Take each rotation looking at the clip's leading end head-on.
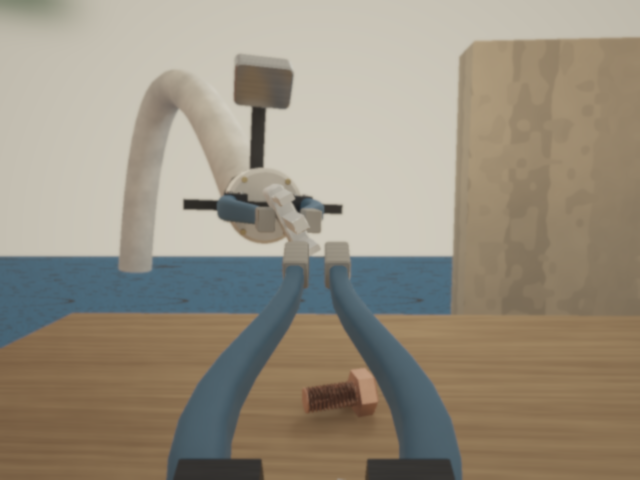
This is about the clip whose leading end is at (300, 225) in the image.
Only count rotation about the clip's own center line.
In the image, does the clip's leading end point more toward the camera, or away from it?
Toward
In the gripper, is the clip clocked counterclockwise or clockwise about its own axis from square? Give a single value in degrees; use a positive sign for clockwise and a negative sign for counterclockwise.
-30
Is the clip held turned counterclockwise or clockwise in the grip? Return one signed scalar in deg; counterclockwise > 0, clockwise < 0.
30
